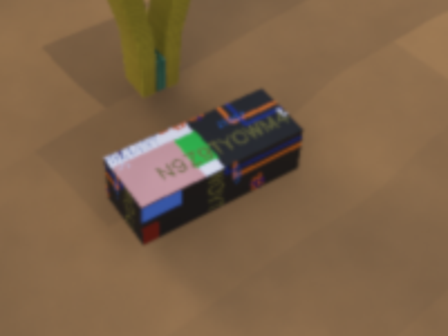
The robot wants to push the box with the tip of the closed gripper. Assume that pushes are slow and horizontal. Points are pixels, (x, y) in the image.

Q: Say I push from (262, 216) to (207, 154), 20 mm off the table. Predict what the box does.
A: It slides along with almost no turn.
